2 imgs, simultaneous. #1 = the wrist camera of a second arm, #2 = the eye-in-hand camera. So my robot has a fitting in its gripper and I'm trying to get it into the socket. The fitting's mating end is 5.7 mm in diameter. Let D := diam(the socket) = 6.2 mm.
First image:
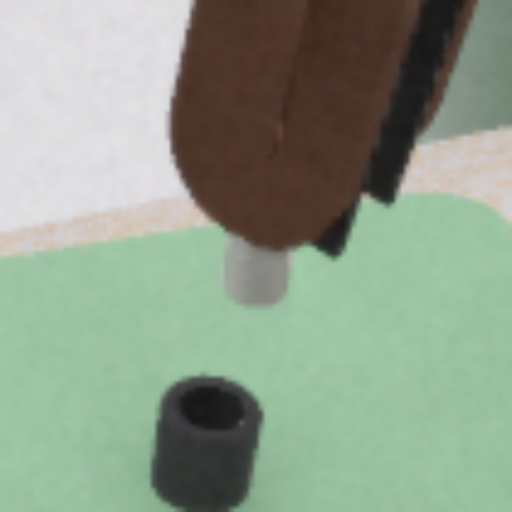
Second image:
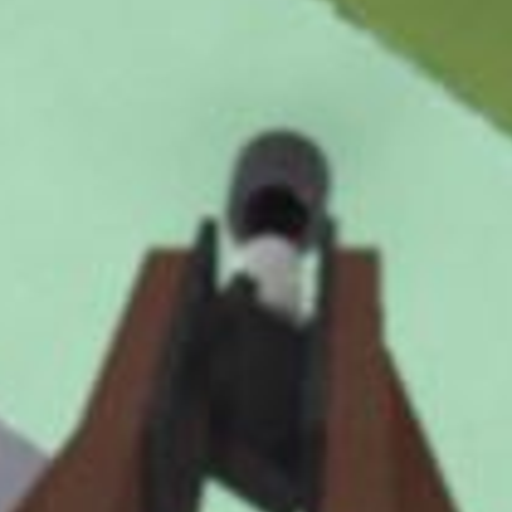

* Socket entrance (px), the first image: [211, 407]
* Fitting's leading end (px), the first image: [254, 286]
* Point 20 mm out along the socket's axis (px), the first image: [243, 213]
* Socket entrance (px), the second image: [276, 217]
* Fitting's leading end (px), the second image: [268, 269]
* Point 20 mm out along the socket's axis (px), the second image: [261, 332]
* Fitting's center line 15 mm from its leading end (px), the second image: [265, 368]
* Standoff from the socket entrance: 14.0 mm
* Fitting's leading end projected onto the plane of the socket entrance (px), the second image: [278, 194]
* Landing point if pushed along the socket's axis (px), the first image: [231, 418]

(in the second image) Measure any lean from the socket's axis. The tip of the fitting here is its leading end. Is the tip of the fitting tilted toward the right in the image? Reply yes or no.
no

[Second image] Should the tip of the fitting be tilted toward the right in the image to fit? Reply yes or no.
yes

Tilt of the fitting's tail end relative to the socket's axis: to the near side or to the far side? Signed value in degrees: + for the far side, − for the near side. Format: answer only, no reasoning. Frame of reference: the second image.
-0.3

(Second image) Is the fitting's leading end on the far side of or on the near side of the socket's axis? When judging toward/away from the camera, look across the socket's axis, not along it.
Near side

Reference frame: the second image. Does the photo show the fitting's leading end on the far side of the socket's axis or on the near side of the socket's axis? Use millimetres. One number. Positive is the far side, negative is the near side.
-2.2

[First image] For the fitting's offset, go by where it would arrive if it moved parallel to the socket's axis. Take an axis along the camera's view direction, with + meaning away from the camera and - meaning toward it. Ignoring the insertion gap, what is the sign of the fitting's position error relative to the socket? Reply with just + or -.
-

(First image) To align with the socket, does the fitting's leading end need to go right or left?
Left
